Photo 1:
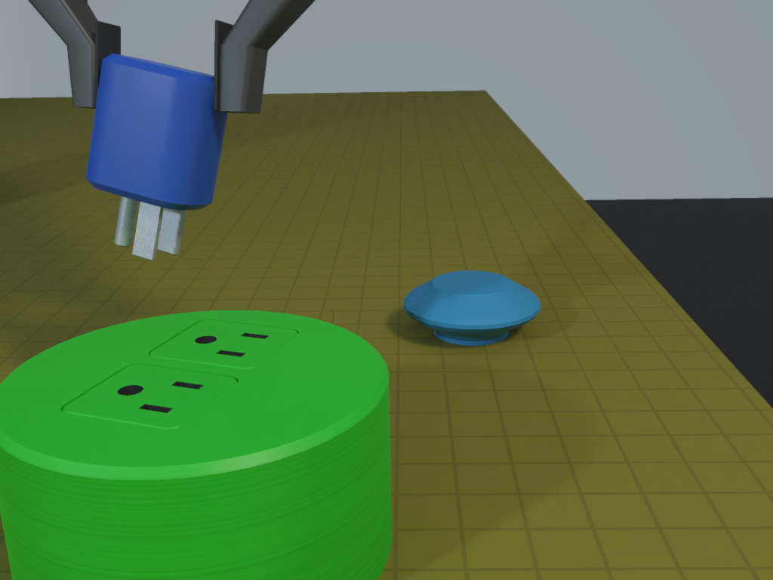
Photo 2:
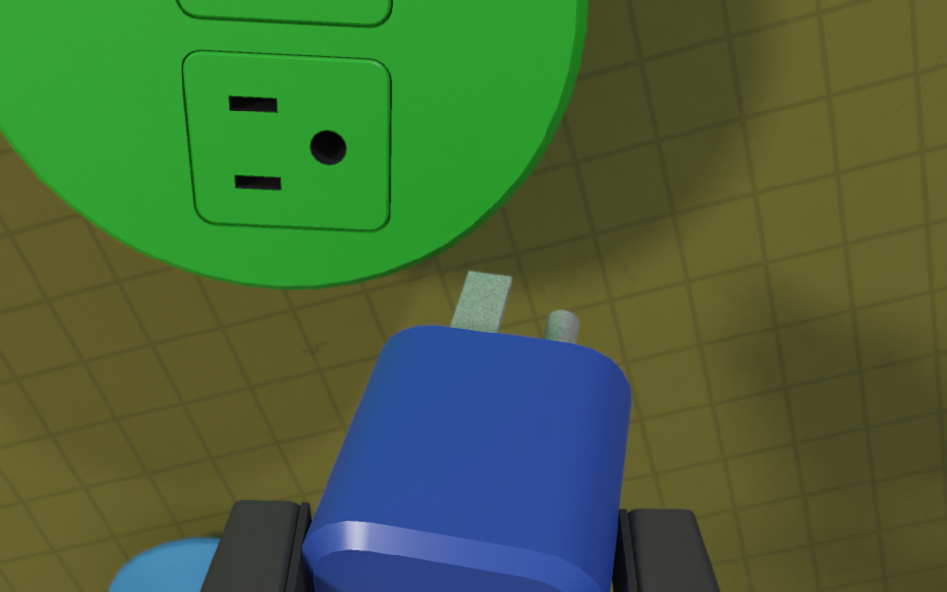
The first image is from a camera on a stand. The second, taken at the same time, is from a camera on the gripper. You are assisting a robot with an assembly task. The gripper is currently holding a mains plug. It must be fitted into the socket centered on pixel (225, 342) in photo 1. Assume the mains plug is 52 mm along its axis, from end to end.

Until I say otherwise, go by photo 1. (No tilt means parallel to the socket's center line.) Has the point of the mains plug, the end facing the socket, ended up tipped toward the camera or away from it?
Toward the camera
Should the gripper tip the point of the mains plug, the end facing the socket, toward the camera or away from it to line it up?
Away from it
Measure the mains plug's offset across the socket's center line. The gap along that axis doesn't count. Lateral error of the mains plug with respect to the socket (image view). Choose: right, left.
Left
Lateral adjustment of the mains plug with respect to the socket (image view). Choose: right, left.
Right
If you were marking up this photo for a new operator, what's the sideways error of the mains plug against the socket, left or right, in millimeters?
Left, 20 mm
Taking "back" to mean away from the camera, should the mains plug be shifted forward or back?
forward
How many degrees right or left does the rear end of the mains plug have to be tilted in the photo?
14° left.
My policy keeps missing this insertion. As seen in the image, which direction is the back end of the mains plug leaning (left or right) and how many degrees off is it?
Right, 14 degrees
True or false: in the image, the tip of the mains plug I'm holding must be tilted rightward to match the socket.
True
